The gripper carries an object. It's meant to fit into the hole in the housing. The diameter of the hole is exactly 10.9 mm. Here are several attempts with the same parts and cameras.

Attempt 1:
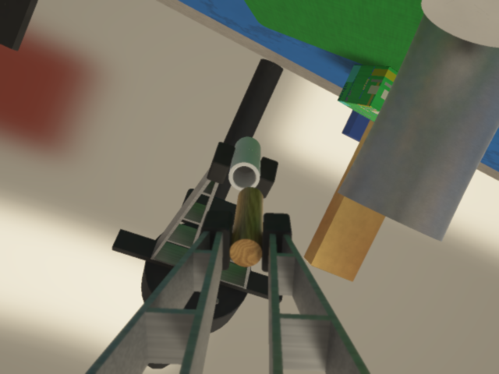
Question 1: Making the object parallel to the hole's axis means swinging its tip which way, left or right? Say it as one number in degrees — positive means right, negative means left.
0

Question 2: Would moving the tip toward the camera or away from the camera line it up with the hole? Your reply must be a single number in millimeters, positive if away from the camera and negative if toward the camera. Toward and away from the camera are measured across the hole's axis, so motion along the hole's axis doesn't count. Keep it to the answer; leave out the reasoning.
1

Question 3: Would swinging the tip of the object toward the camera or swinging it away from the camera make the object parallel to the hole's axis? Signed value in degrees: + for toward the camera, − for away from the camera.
0
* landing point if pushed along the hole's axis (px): (252, 176)

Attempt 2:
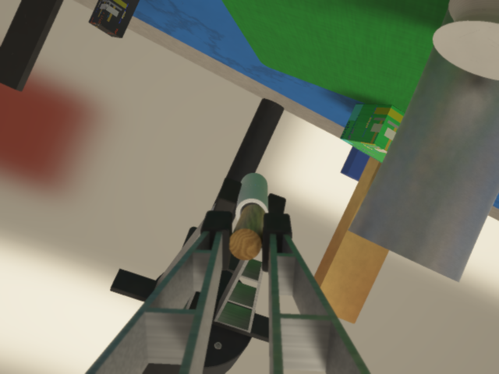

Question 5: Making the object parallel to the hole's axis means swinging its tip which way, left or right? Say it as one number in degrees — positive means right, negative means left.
-3

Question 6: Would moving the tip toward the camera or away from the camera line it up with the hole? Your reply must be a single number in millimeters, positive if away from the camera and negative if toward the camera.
4

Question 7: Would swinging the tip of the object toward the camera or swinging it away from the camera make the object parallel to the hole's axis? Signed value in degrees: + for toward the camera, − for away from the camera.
10
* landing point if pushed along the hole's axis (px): (254, 206)

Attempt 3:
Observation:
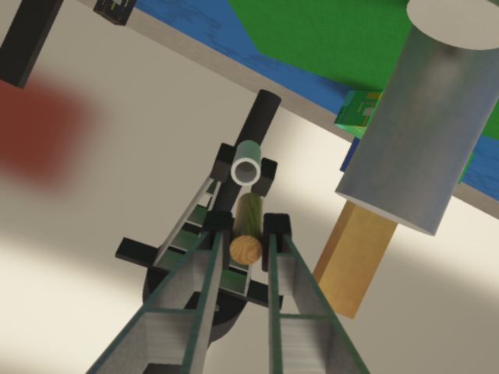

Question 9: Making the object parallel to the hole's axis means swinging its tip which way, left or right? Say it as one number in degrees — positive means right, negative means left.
0

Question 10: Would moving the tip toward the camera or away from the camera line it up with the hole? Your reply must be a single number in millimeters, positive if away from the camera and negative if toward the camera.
-3

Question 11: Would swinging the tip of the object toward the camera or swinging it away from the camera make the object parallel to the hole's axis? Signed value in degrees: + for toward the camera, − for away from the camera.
0
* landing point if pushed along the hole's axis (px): (252, 178)

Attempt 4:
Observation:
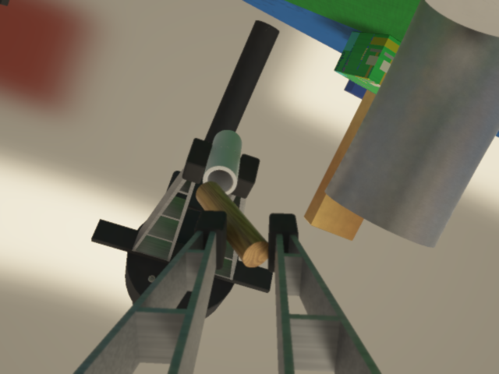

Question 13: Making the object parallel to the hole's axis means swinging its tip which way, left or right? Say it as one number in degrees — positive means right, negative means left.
29
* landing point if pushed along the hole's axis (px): (211, 180)

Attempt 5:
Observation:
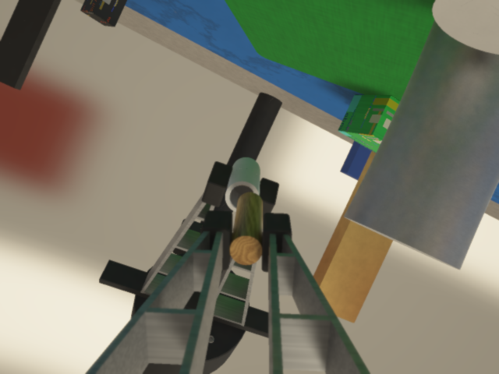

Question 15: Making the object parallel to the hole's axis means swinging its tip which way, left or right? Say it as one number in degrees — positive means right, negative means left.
0

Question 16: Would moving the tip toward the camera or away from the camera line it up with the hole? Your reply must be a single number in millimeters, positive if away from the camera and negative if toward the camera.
-1

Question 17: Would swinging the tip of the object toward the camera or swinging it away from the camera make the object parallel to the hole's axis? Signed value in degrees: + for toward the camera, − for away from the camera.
0
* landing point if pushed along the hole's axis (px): (250, 200)

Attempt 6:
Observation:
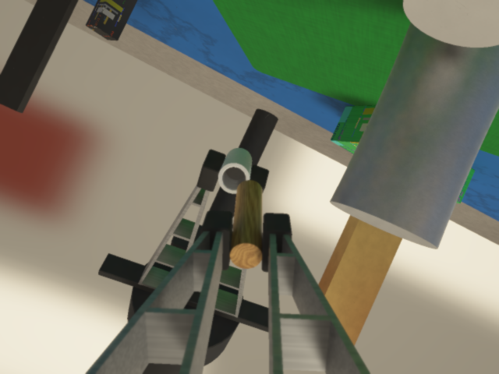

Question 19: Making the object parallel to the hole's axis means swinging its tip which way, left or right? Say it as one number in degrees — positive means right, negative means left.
0

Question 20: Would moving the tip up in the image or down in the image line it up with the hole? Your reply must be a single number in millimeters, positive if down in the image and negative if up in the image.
0

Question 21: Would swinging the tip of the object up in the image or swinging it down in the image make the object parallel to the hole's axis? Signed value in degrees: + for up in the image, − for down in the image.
-15
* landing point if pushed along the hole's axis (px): (251, 178)

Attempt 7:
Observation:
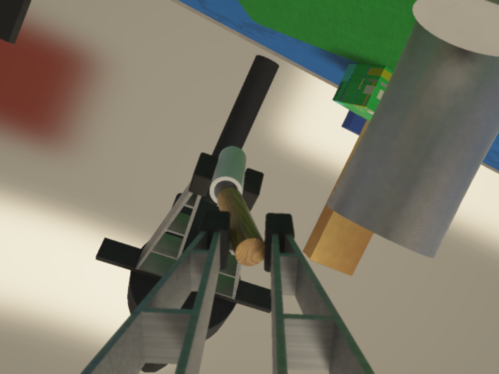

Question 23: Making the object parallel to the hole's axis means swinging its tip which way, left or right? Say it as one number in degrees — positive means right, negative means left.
14

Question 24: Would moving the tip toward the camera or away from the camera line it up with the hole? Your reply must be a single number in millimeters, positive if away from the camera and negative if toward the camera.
3

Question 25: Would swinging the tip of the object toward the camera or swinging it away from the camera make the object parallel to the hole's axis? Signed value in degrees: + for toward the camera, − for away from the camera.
4
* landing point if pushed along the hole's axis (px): (231, 187)

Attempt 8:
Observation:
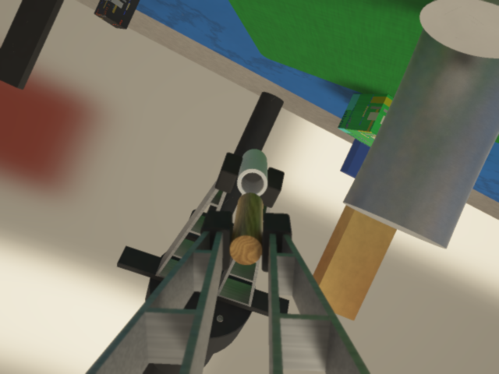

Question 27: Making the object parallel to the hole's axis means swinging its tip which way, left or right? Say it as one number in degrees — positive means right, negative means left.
0

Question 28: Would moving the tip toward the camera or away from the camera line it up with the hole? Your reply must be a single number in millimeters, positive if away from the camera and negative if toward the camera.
0

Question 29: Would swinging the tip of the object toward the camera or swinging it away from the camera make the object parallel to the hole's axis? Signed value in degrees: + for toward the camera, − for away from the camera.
0
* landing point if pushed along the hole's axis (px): (252, 183)
